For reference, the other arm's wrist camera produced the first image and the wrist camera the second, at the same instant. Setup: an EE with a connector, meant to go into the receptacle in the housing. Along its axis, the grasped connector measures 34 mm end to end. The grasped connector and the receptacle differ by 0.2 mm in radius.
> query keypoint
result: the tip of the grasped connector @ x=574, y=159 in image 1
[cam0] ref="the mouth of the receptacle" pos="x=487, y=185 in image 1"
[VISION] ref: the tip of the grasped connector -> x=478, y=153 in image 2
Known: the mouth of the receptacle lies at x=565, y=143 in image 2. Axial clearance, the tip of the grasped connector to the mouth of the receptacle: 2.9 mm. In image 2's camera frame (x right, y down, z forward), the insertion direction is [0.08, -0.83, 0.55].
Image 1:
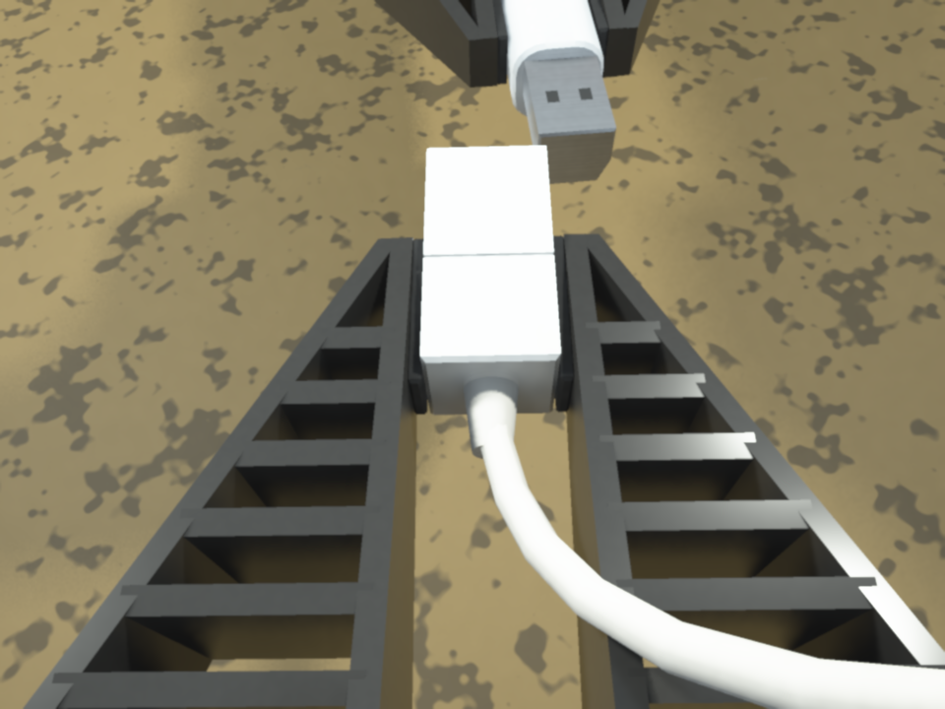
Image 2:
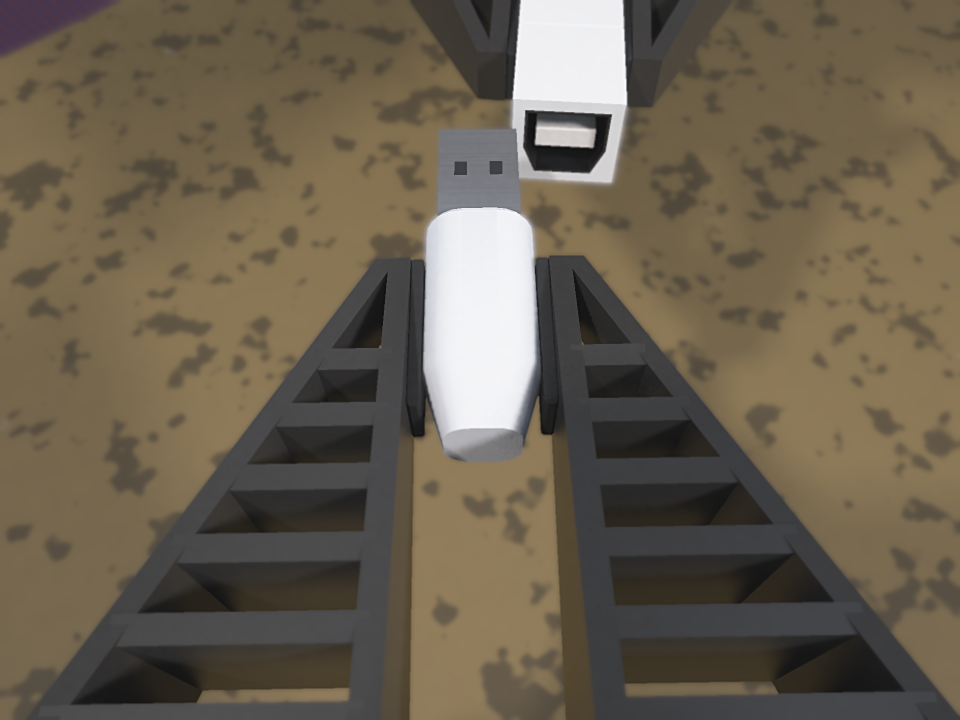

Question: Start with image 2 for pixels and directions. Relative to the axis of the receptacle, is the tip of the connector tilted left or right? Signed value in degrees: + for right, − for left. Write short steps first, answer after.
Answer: Tip at x=478, y=153
30 mm back along its center line: x=482, y=400
If it were straight, that would be at x=451, y=393
The difference has a component of 30.5 px right
At about 11.47 px/mm, that's 30.5 / 11.47 = 2.7 mm
Its rear end leans asin(2.7 / 30) = 5° that way, so its tip points left
Answer: -5

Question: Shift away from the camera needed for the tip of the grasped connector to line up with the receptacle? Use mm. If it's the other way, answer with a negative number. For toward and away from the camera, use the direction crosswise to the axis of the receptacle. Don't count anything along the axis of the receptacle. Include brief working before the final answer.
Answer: Image 2: tip at x=478, y=153, receptacle at x=565, y=143
Image 1: tip at x=574, y=159, receptacle at x=487, y=185
Let g be the gap along the axis, d the offset away from image 2's camera, and s the offset to the right in image 2
s ≈ -9.3 mm
In image 2 it looks 1.0 mm out along the axis: 0.66 g + 0.75 d + 0.06 s = 1.0
In image 1 it looks 2.5 mm out along the axis: 0.74 g - 0.67 d = 2.5
Solving: g = 2.9 mm, d = -0.5 mm
Answer: 0.5

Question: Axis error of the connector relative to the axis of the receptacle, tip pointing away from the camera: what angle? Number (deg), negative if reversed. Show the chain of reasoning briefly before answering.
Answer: If it were straight, the connector would be seen about 42° from end-on
It's seen about 44° from end-on
Its rear end leans 44 - 42 = 2° away from the camera, so its tip points toward the camera
Answer: -2

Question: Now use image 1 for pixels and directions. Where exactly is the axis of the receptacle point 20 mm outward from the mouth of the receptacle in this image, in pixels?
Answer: x=484, y=55

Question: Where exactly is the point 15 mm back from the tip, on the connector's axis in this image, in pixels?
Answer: x=553, y=67

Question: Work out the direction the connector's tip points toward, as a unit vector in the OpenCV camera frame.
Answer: [0.09, 0.84, -0.53]

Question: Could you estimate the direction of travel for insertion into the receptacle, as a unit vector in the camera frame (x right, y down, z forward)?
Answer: [0.00, 0.87, -0.50]

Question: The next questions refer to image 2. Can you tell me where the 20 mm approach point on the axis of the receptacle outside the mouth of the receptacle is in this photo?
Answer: x=561, y=286

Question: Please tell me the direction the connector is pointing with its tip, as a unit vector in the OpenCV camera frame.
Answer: [-0.01, -0.86, 0.52]

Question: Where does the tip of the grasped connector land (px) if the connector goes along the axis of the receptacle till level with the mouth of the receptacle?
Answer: x=480, y=135

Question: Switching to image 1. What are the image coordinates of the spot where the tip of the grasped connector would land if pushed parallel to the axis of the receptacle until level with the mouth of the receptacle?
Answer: x=576, y=180
